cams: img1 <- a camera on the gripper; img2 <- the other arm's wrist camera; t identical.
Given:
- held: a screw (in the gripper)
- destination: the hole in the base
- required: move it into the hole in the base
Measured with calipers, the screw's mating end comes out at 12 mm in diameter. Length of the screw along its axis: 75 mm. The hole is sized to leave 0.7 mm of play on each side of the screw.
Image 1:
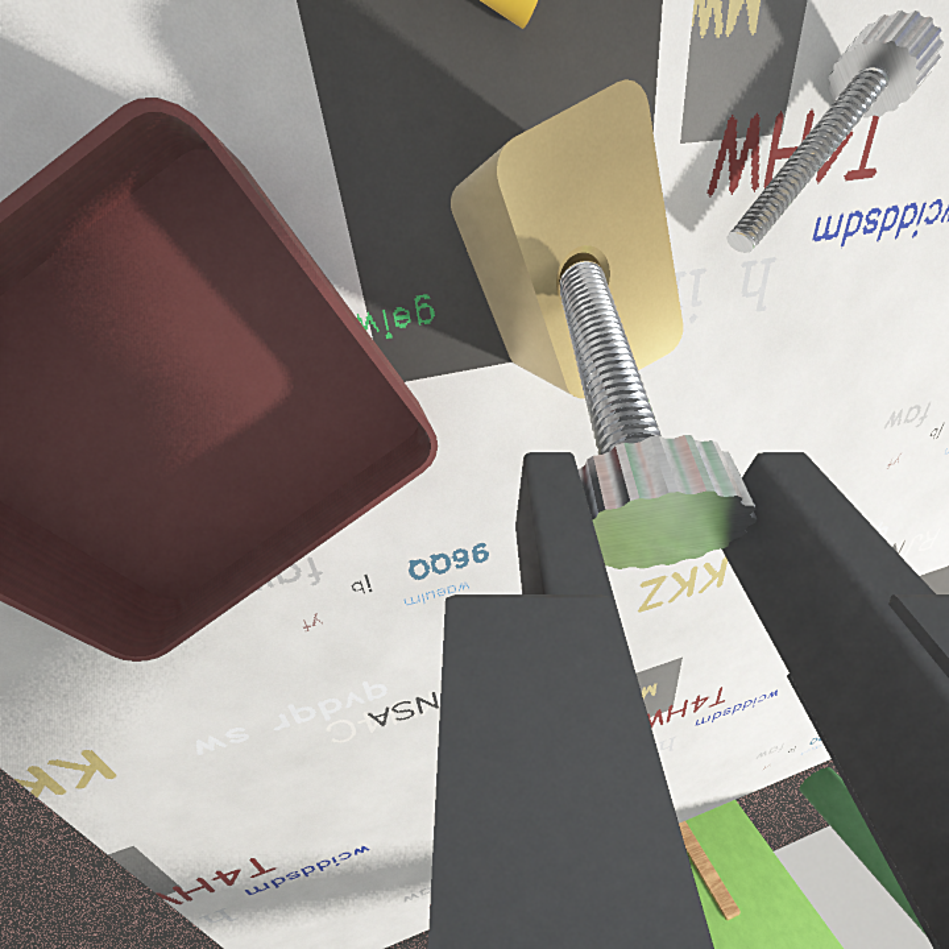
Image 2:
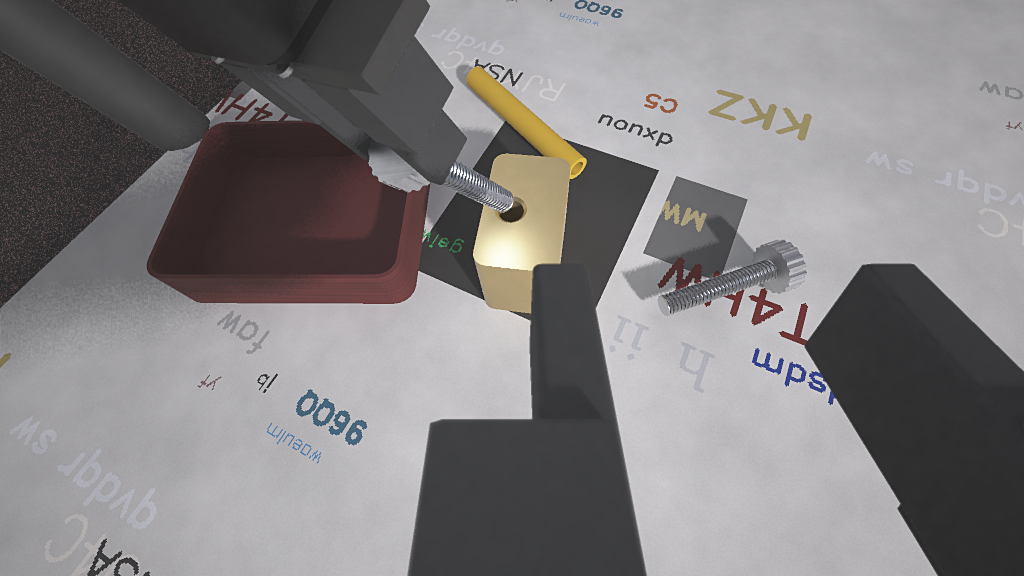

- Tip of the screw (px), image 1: (580, 281)
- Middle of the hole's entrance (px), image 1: (583, 279)
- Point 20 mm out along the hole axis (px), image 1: (625, 279)
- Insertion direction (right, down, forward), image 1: [-0.25, -0.43, 0.87]
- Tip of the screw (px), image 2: (504, 201)
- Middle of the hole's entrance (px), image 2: (510, 209)
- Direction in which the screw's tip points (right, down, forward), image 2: [0.49, 0.10, 0.86]
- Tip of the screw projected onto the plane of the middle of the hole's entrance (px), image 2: (504, 207)
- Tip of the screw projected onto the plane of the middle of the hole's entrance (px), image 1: (572, 281)
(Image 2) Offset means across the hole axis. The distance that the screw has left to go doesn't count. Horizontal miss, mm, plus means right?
-3 mm
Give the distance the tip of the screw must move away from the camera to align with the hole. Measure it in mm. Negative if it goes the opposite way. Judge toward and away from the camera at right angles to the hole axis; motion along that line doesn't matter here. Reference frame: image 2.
-2
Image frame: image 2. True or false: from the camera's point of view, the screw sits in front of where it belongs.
False
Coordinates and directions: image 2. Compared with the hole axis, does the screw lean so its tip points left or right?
Right
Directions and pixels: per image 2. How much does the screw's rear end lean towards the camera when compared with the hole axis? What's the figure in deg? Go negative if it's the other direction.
17
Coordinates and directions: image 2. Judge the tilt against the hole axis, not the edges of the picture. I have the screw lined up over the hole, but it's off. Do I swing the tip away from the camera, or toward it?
Toward the camera.
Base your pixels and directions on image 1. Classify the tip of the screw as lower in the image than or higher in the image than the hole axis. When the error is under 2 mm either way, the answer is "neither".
neither
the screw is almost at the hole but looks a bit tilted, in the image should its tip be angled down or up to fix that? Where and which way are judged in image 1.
its tip should be angled down.
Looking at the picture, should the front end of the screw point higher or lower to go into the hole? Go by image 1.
lower
